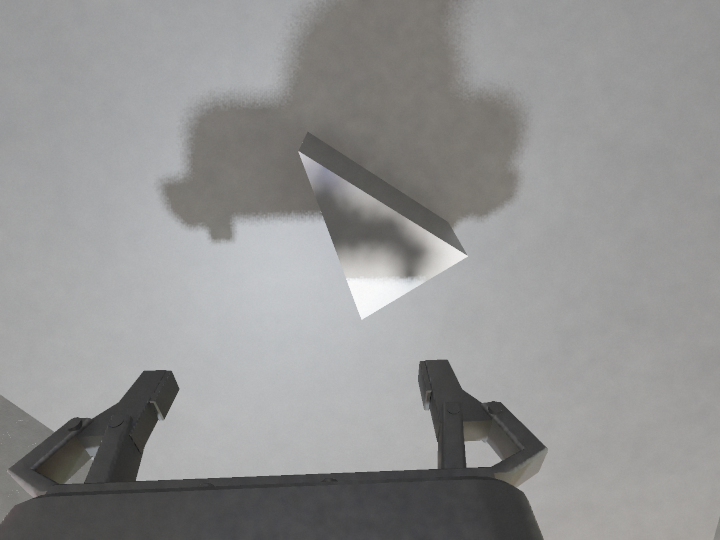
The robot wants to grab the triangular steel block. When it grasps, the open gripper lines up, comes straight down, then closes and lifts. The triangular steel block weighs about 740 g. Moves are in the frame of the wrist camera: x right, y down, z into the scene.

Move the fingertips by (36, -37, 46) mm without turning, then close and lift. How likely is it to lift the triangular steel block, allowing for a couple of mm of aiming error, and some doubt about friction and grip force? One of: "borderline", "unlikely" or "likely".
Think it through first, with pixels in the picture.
Open fingertips: (284, 286) and (469, 280)
Their height above the table: 15 mm
Way in: clear.
The fingers overlap it by 23 mm from their tips.
They meet a corner or a slope.
That's too steep for friction to hold.
Answer: unlikely
